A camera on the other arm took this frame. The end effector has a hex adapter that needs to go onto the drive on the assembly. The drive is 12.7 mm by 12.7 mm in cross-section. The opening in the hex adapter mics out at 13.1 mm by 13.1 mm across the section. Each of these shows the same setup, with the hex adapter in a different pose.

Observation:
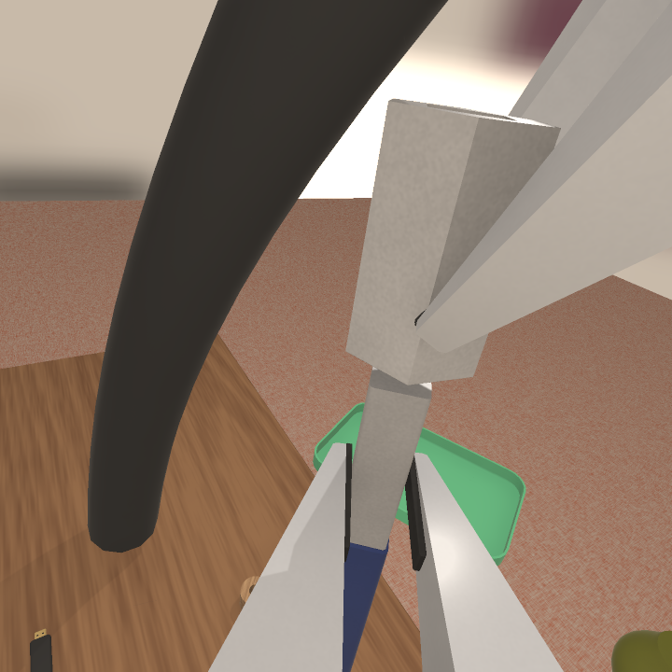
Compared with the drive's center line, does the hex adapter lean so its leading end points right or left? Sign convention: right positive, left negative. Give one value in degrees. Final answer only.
0.0
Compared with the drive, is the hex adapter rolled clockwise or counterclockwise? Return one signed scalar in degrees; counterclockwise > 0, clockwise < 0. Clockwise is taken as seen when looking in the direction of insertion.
0.0
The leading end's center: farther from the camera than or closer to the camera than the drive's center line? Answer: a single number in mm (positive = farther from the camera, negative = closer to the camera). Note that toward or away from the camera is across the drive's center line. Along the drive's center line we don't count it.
0
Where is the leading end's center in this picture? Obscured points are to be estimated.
(409, 346)
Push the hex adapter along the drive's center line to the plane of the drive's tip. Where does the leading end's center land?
(401, 375)

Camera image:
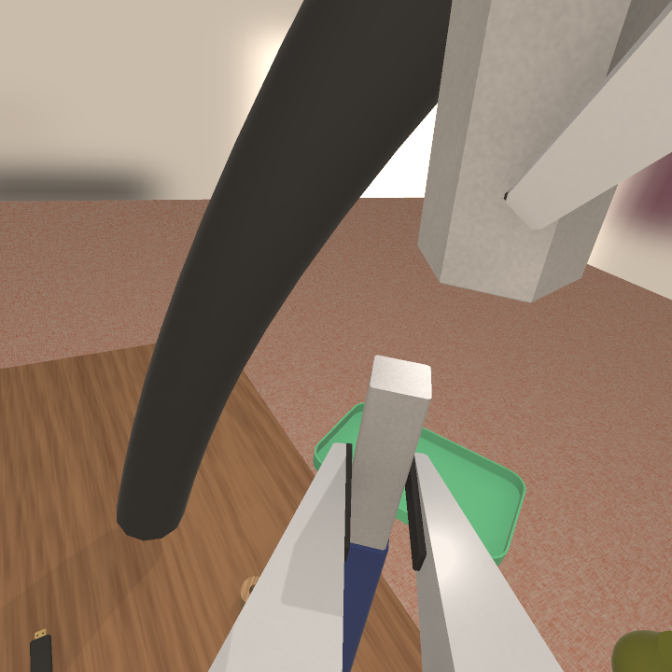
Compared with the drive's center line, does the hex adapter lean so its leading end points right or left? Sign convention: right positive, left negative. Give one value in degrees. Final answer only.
3.9
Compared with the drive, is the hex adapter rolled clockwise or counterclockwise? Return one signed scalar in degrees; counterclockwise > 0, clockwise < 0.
16.2
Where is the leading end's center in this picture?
(494, 262)
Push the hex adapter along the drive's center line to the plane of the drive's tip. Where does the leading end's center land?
(452, 387)

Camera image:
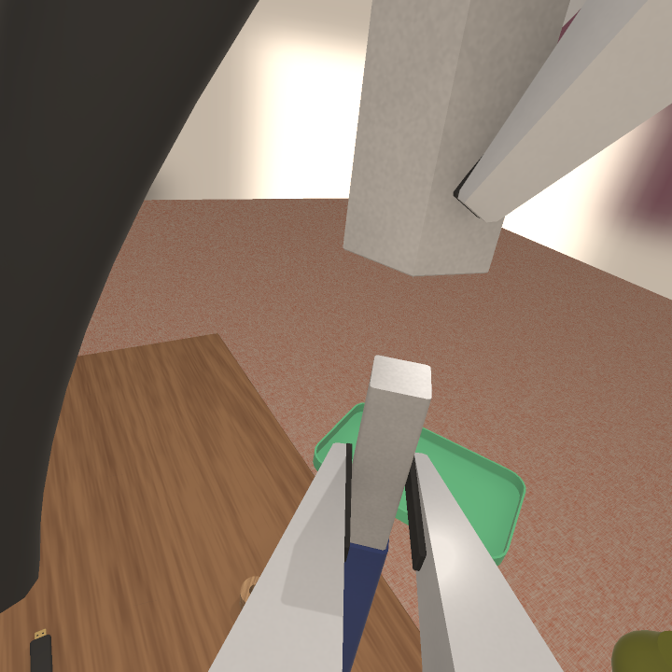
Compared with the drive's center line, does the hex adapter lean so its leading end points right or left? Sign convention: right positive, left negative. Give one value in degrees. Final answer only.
1.4
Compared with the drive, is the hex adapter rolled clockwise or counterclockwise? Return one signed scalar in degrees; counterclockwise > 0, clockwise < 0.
-1.0
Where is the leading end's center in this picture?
(415, 247)
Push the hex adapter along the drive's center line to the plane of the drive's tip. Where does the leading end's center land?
(386, 372)

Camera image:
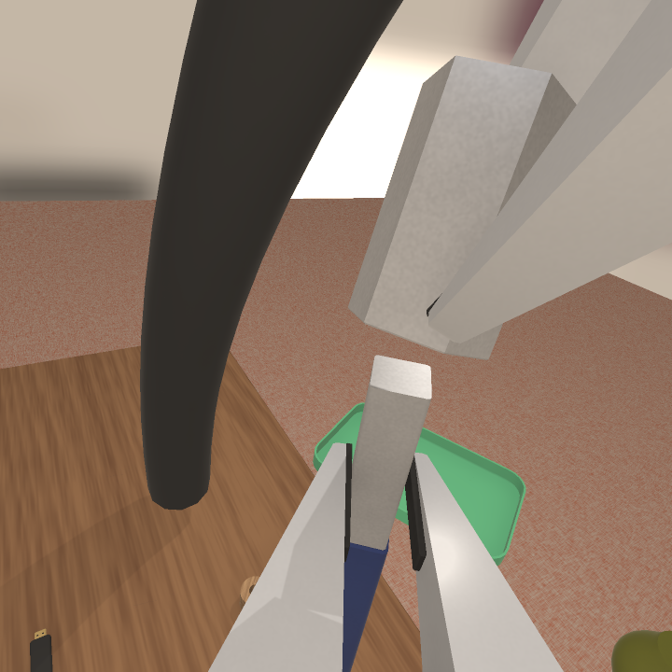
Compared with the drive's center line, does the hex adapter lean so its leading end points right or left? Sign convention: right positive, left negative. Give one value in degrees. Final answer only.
-5.7
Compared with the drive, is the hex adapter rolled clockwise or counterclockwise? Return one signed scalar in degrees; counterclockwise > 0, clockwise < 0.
15.2
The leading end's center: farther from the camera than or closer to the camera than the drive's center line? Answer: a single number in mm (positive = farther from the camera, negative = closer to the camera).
-4
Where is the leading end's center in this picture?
(414, 333)
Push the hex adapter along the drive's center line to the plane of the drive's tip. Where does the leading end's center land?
(400, 387)

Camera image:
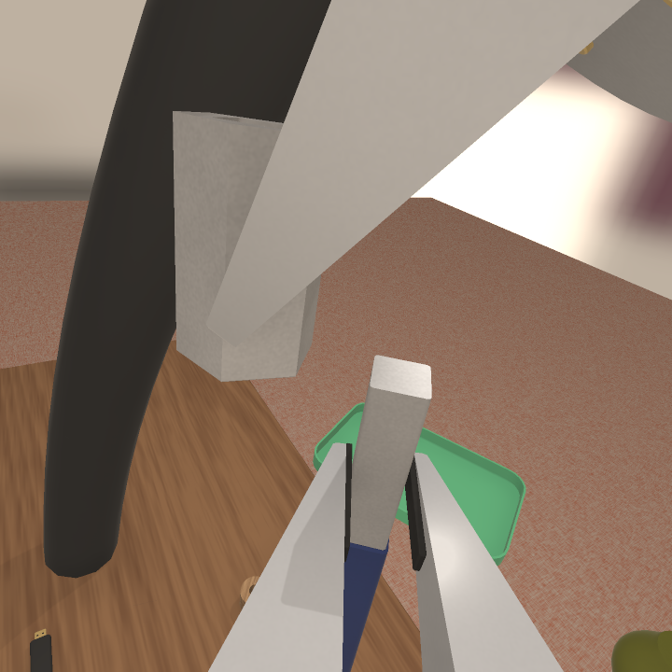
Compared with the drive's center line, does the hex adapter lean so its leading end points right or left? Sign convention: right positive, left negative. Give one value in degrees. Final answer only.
-0.5
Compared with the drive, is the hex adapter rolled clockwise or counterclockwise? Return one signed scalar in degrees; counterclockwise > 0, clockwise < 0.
-0.9
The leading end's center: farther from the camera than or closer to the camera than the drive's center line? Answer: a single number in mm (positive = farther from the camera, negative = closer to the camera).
0
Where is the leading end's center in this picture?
(247, 348)
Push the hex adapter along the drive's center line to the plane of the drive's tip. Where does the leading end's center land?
(247, 352)

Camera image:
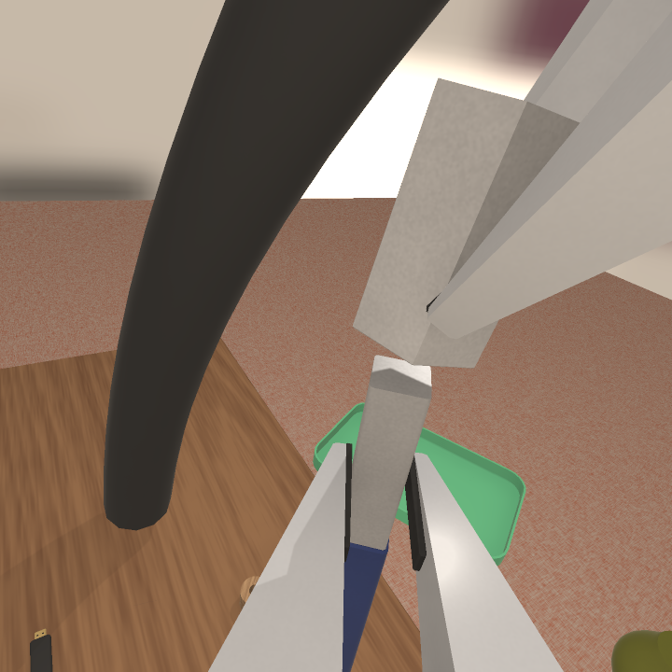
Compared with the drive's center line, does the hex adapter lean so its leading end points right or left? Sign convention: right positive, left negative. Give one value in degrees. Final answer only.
-7.7
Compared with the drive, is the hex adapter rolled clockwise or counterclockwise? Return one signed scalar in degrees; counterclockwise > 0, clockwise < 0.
-1.0
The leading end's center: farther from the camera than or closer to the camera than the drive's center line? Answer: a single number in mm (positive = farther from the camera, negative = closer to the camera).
2
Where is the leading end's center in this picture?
(413, 332)
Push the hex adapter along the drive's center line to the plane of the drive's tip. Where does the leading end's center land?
(403, 370)

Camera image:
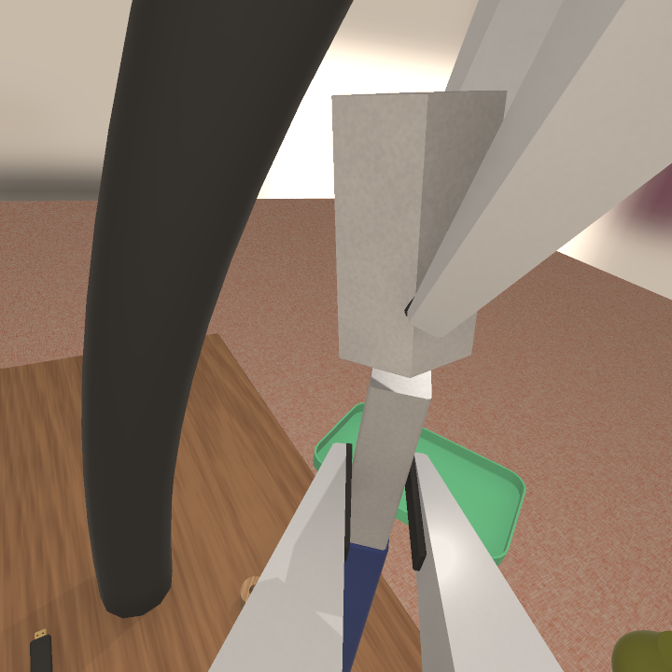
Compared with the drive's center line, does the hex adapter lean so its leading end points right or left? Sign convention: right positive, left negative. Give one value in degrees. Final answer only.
9.4
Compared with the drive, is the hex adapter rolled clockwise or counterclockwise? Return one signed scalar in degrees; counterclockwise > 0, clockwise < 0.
9.3
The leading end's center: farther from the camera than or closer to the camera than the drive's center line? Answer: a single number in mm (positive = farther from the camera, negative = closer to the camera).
-1
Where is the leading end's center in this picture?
(400, 339)
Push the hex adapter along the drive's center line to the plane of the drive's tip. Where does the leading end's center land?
(391, 376)
